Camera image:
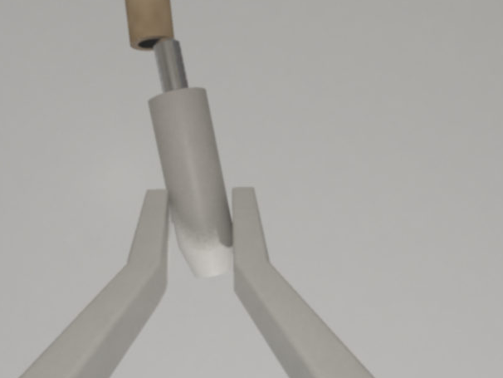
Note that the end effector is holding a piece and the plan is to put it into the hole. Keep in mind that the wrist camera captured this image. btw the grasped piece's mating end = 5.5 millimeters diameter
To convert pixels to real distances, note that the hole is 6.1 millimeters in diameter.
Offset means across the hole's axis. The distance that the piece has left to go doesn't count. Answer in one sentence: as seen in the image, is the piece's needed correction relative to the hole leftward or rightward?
Its needed correction is leftward.

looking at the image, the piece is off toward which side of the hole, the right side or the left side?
the right side

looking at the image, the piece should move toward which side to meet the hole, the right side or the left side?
the left side

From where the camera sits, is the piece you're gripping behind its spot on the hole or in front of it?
In front

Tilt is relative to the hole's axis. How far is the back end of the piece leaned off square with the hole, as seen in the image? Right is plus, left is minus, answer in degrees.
5°

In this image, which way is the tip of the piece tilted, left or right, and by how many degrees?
Left, 5 degrees

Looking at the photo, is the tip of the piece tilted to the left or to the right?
To the left.
